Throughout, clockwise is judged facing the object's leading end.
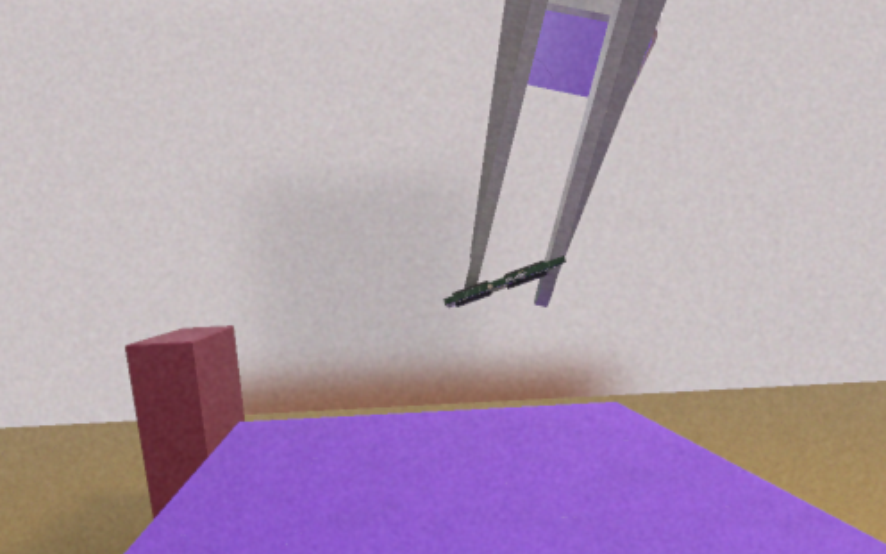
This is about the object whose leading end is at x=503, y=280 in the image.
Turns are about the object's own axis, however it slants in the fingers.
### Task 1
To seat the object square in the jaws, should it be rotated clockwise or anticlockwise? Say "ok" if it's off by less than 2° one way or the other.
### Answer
clockwise

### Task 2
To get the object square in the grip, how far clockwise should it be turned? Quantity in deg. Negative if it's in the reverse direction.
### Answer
32
